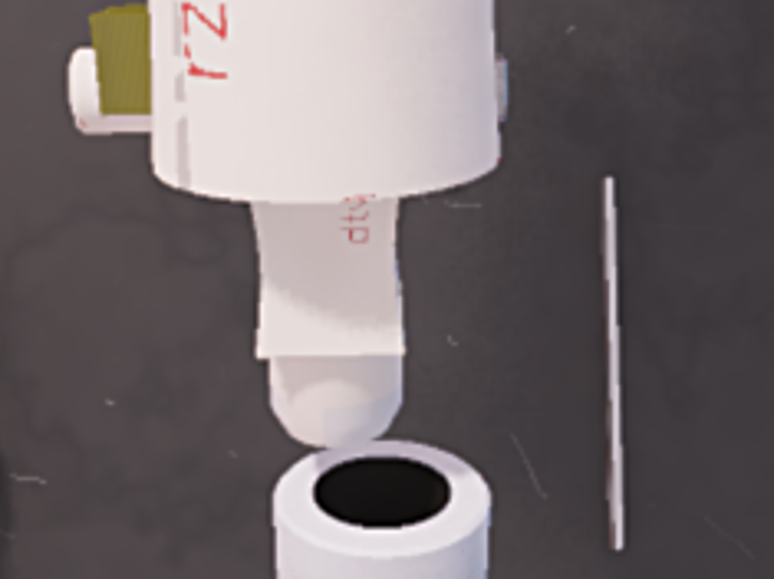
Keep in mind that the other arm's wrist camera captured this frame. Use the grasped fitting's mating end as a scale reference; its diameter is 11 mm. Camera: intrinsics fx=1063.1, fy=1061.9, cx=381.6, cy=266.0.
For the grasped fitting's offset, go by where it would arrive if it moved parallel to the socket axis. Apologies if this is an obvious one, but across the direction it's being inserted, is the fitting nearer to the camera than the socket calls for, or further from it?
further
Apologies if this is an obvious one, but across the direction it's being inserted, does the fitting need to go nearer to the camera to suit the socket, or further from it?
nearer
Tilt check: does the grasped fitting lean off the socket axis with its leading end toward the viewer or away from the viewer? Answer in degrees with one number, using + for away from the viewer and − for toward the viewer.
0
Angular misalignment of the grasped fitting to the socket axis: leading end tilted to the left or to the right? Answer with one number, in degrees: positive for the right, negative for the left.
+1
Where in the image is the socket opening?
(382, 490)
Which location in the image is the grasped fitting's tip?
(338, 421)
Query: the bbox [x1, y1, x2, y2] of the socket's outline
[311, 455, 452, 529]
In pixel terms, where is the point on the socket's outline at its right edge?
(452, 489)
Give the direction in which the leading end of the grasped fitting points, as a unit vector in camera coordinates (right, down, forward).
[0.02, 0.94, 0.33]
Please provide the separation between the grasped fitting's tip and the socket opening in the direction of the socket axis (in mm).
6
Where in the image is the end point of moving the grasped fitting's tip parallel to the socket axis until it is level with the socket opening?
(338, 483)
